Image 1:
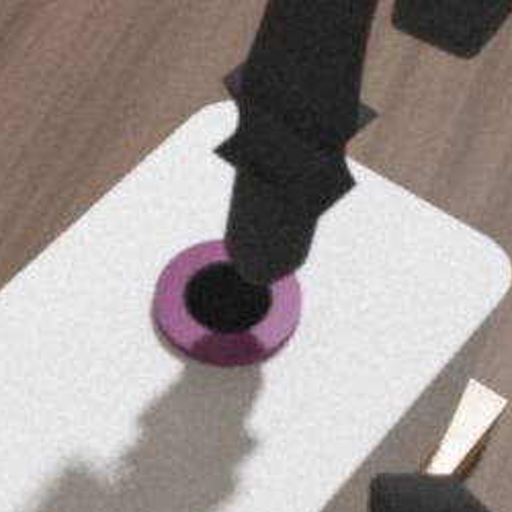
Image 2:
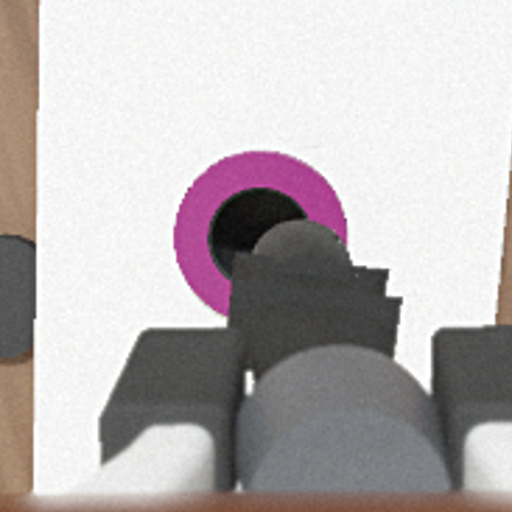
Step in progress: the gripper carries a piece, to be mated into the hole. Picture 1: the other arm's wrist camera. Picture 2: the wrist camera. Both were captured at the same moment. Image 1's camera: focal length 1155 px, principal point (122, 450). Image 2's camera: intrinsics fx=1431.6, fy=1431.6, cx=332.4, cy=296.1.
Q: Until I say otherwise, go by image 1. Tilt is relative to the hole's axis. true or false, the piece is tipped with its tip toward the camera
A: false
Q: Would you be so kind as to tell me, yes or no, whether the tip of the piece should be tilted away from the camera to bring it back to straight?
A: No
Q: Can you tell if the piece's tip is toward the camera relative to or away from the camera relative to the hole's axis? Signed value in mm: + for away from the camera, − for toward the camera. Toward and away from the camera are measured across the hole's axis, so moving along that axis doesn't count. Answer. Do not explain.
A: -2.6
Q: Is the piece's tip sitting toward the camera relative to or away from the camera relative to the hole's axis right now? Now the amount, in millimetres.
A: Toward, 2.6 mm
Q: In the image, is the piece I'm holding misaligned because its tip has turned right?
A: No
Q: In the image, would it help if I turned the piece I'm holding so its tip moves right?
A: Yes
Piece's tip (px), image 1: (261, 267)
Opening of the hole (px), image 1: (227, 296)
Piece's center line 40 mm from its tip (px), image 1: (309, 56)
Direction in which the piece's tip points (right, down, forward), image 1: [-0.03, 0.45, 0.89]
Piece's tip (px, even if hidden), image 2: (298, 259)
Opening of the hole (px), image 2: (260, 239)
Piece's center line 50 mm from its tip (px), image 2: (324, 382)
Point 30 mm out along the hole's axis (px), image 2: (246, 298)
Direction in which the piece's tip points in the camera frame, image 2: [-0.07, -0.25, 0.97]
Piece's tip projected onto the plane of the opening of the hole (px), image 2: (300, 239)
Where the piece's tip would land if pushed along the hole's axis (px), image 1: (256, 312)
